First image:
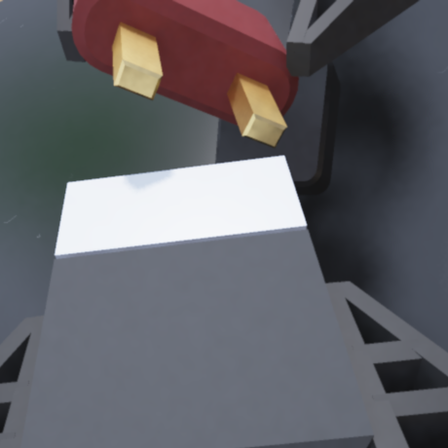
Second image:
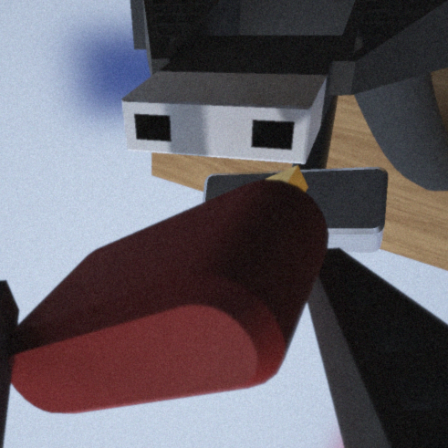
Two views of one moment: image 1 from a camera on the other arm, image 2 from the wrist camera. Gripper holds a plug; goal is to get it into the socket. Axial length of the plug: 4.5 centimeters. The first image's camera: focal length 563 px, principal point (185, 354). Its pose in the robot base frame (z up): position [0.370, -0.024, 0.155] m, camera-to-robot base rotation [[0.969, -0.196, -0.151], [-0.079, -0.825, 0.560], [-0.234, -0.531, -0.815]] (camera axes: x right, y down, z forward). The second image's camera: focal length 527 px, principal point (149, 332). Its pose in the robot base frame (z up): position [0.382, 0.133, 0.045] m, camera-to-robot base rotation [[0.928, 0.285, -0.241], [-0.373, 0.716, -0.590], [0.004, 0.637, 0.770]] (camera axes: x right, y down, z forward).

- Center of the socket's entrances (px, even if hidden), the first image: (178, 195)
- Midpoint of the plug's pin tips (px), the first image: (204, 108)
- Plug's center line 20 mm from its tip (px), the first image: (190, 60)
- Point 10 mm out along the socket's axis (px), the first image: (176, 163)
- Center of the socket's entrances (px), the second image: (210, 131)
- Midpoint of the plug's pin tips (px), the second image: (229, 205)
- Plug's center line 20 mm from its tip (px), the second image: (187, 263)
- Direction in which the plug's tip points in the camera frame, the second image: [0.42, -0.60, 0.68]
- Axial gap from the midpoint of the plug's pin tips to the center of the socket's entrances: 7 mm
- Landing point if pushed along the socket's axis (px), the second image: (239, 188)
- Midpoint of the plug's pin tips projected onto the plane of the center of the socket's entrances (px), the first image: (207, 129)
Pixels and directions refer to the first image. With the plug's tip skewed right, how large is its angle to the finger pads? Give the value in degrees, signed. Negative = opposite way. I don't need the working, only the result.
26
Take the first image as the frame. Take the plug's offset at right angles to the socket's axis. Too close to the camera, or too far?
Too close.
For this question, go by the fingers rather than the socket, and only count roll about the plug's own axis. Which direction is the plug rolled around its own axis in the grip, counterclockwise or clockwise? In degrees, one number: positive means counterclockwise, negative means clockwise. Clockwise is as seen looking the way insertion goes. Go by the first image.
28
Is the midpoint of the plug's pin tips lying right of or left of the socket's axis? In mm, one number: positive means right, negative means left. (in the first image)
6
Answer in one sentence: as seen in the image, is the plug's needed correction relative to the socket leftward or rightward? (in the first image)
Its needed correction is leftward.
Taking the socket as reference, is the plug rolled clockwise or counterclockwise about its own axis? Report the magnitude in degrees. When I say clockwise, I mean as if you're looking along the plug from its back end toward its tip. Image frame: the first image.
30° counterclockwise
